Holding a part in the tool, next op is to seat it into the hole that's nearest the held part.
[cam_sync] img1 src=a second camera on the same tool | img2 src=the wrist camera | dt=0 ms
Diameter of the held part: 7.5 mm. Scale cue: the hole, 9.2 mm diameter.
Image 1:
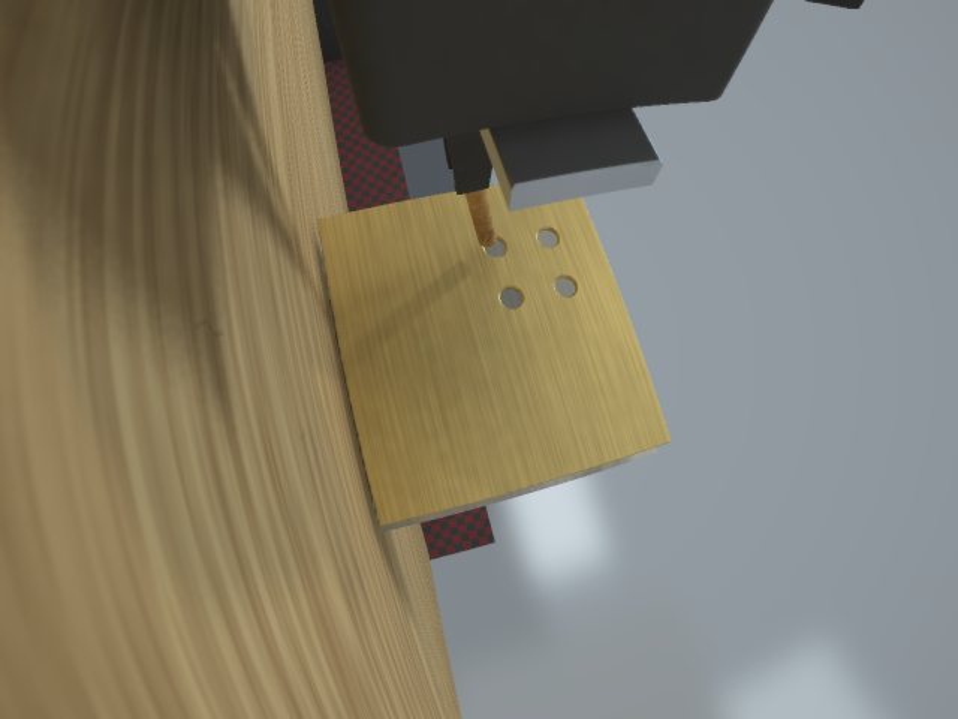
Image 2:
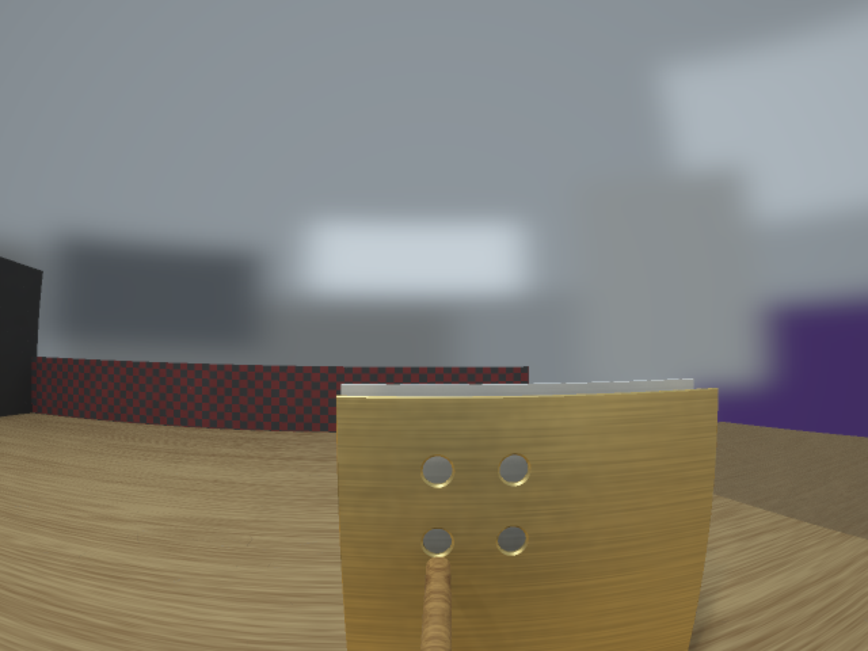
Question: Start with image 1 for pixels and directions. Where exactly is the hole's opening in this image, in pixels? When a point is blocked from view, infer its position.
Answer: (495, 246)

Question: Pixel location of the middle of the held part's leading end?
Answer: (487, 239)

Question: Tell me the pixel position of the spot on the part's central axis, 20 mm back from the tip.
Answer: (481, 214)

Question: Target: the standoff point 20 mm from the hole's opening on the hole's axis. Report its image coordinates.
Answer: (501, 221)

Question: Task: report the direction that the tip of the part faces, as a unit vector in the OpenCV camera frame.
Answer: [0.12, 0.25, 0.96]

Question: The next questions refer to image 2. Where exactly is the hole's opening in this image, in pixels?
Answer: (437, 542)

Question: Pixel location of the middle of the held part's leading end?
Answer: (438, 566)

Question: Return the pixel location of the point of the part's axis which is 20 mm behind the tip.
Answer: (437, 609)

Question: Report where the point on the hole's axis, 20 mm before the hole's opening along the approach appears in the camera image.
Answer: (437, 568)

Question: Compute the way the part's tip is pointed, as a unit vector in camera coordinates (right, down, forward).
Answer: [0.02, -0.14, 0.99]

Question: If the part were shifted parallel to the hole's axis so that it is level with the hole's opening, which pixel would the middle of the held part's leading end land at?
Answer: (438, 555)

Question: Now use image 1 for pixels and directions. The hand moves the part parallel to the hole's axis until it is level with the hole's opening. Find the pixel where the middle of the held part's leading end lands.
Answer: (485, 249)

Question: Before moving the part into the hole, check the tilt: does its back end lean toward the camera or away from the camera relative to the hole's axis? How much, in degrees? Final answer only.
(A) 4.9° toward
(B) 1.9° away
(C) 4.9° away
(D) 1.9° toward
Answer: A

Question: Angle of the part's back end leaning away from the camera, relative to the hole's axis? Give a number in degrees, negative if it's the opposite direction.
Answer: -4.9

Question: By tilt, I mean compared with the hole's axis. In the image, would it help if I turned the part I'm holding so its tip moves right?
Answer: No

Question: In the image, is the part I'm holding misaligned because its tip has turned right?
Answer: Yes

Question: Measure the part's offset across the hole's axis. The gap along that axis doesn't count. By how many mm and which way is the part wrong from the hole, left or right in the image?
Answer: 3.9 mm left

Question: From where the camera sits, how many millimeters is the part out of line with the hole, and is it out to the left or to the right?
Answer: 3.9 mm, to the left

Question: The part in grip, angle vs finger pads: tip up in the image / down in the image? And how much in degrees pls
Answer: 1.4° down

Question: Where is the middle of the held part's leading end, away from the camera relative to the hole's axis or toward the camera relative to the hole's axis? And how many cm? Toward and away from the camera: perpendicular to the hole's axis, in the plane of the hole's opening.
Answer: 0.24 cm toward

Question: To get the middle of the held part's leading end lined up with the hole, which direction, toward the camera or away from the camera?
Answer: Away

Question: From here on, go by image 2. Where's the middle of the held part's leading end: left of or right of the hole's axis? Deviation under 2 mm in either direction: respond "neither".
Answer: neither
